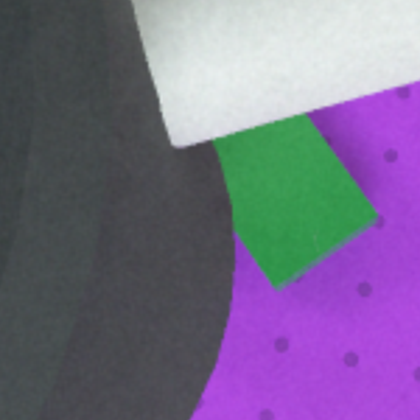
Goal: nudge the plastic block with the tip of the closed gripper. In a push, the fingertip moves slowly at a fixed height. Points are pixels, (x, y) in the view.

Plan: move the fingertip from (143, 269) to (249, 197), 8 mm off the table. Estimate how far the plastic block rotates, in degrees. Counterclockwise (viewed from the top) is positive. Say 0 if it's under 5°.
0
